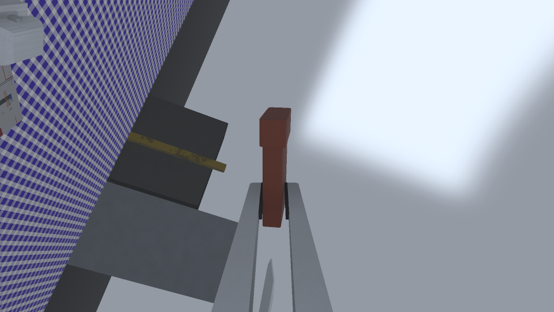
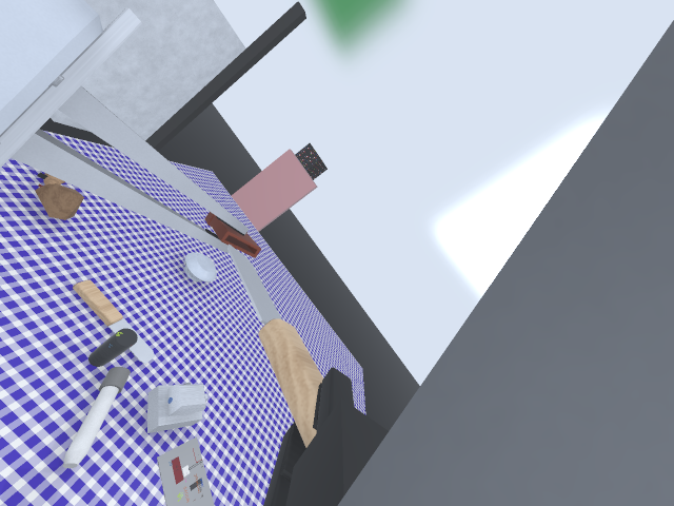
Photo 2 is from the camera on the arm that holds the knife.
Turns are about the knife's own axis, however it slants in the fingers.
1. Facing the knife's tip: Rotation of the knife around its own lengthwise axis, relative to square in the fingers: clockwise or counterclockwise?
Counterclockwise
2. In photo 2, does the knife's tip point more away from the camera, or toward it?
Away
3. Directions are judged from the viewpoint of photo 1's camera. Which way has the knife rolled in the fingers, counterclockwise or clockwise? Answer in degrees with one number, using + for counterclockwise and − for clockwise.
12
